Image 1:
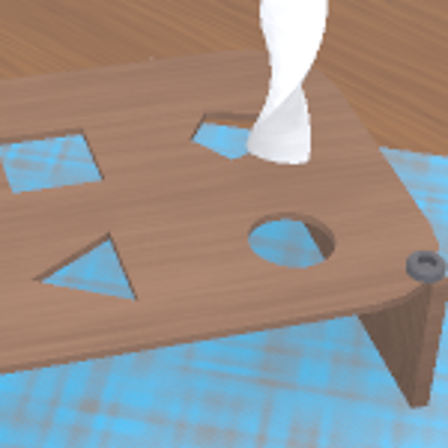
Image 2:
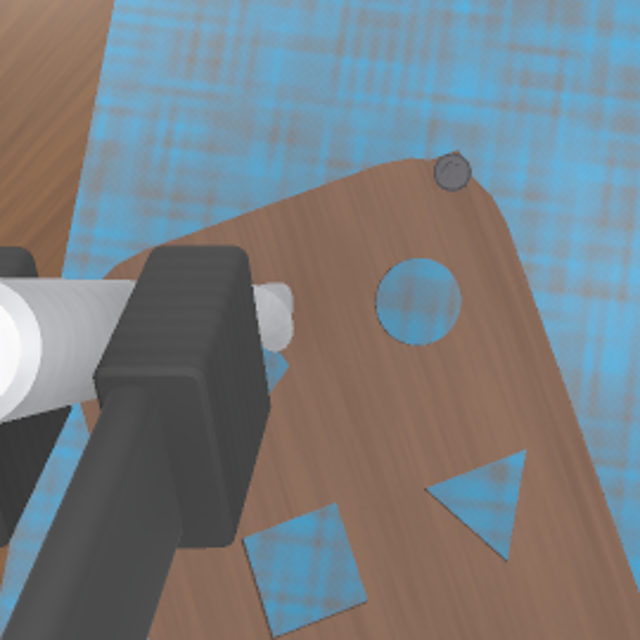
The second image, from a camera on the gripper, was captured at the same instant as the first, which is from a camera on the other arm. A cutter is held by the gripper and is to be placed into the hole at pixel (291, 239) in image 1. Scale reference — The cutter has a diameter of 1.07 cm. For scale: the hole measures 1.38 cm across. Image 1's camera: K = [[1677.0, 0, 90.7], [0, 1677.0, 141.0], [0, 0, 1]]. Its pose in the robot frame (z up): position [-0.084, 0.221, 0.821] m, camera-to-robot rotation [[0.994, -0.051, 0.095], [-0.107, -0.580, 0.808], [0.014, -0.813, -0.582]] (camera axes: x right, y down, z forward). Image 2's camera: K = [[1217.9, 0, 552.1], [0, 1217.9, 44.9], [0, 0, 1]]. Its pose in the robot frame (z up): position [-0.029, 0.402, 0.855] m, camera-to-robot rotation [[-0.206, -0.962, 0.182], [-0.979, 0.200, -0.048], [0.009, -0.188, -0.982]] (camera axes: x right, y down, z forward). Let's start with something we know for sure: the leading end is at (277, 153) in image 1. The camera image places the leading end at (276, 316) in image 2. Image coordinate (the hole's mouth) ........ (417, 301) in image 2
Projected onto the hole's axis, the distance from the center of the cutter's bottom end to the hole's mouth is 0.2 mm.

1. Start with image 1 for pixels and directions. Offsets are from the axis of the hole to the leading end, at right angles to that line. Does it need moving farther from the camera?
No.
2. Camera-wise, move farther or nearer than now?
Nearer
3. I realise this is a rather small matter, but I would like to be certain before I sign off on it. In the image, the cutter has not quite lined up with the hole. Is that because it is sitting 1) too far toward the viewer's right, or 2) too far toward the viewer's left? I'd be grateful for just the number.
2
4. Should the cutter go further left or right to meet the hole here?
right
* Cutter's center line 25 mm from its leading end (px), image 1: (291, 28)
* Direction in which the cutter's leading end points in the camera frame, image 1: [-0.02, 0.81, 0.59]
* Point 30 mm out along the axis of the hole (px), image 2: (396, 305)
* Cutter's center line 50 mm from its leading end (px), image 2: (192, 326)
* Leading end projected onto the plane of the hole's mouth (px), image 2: (276, 316)
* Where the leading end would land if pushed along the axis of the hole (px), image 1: (277, 154)
